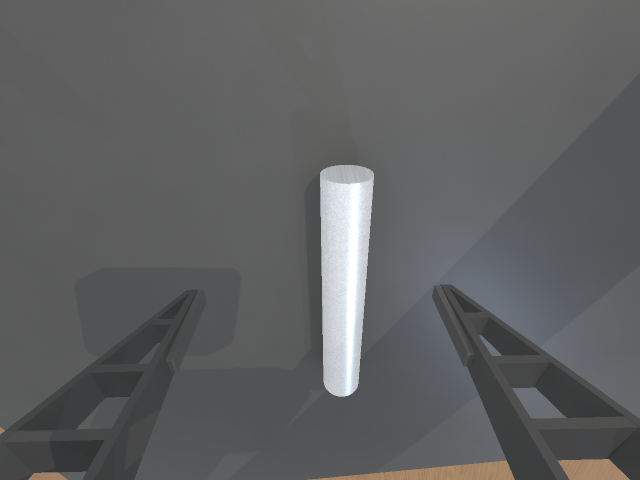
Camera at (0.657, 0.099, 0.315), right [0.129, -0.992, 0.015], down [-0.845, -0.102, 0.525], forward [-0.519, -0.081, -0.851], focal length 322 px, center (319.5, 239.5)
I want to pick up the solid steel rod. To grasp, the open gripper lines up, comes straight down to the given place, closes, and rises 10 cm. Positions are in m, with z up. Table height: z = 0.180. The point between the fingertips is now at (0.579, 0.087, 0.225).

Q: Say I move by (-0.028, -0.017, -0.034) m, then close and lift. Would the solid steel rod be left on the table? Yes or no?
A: No
